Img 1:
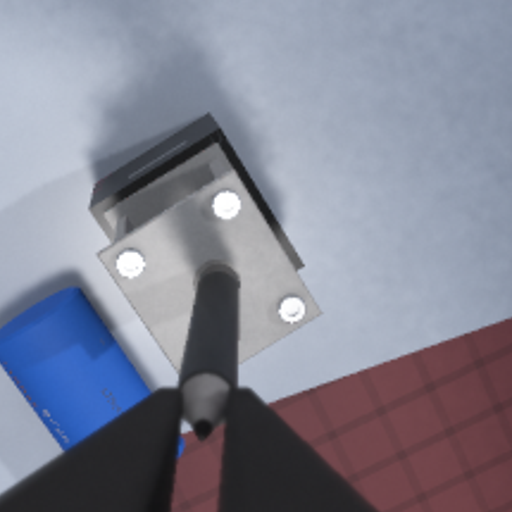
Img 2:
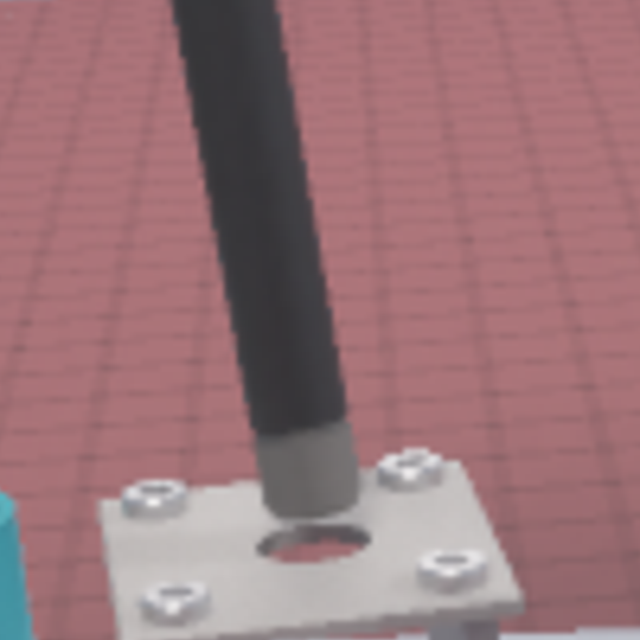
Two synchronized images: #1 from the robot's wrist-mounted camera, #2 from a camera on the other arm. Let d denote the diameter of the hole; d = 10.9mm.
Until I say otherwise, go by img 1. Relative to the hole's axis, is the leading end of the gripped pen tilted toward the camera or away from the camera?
away

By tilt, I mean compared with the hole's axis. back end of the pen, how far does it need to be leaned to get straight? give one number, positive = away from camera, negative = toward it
+4.0°

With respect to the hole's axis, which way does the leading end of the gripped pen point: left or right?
right

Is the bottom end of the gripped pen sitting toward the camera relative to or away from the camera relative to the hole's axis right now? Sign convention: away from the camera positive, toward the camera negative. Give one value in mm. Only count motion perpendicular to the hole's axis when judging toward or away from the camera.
-1

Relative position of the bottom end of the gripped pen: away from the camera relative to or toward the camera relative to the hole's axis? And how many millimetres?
toward, 1 mm
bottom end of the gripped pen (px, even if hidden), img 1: [219, 282]
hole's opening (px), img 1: [217, 282]
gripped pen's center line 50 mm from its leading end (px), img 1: [211, 354]
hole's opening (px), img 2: [313, 543]
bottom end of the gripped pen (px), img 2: [315, 510]
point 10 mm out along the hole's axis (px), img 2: [303, 439]
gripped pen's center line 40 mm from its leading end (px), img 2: [236, 72]
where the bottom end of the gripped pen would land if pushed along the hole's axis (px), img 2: [318, 540]
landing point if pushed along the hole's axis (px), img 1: [218, 279]
